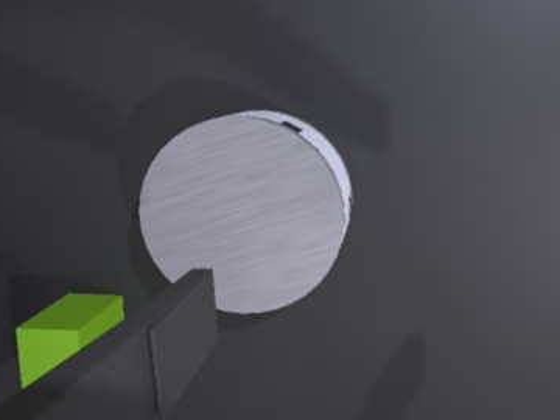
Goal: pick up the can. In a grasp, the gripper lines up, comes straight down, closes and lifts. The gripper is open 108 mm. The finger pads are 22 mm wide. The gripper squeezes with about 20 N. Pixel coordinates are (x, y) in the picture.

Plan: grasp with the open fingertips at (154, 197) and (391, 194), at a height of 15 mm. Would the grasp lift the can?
Yes.
